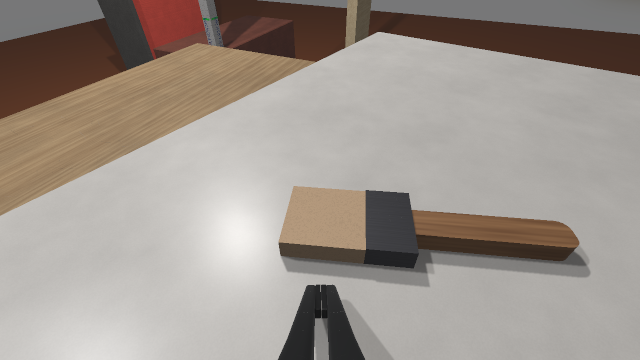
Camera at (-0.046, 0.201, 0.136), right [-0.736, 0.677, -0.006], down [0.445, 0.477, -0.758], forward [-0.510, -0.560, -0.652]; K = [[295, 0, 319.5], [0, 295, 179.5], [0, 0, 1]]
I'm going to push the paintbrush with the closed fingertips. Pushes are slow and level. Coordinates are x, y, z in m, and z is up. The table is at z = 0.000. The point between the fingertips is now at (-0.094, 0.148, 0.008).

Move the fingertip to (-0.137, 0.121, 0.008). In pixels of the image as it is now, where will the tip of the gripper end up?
(341, 211)

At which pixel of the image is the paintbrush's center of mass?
(399, 227)

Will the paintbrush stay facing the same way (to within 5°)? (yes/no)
no

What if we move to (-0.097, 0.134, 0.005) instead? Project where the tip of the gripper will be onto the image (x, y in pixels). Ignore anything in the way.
(305, 268)
